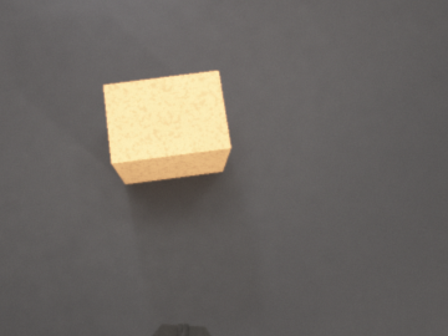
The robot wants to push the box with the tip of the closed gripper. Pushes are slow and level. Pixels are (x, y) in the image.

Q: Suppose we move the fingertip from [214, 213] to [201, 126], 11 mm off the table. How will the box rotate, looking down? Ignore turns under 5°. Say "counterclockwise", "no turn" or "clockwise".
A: counterclockwise
